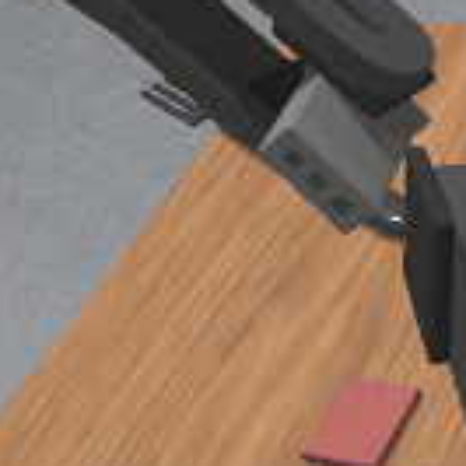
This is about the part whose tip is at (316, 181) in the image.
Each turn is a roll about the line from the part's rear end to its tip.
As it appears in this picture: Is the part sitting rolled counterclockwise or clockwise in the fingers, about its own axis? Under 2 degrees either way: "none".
Clockwise
